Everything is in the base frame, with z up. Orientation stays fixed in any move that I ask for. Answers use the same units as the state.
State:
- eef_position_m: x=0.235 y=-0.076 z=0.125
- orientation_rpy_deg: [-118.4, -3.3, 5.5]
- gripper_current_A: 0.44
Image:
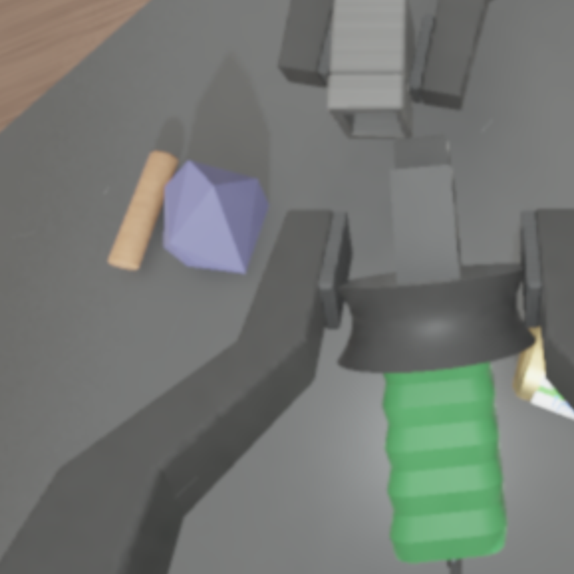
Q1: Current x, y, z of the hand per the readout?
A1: x=0.235 y=-0.076 z=0.125
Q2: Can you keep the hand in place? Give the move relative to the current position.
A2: x=0.000 y=0.000 z=0.000
